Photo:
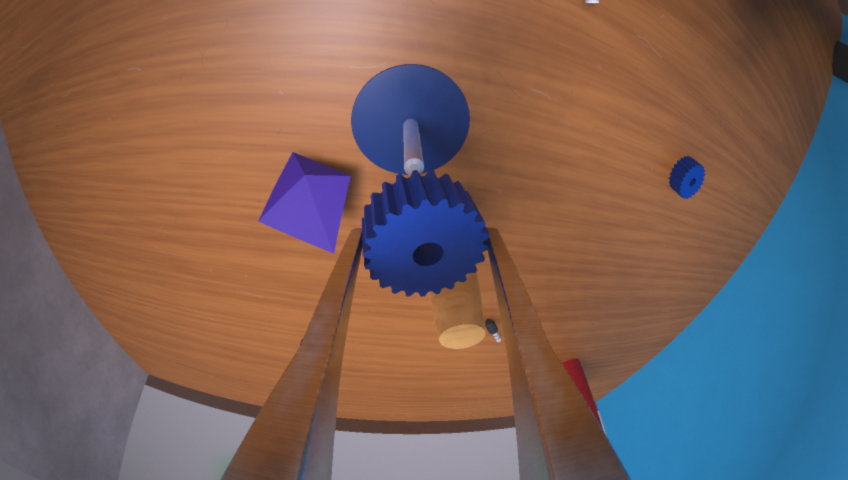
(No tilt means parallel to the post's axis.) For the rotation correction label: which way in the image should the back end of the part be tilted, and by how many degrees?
Left, 6°
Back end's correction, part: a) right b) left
b
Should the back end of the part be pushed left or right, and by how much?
Left, 6°
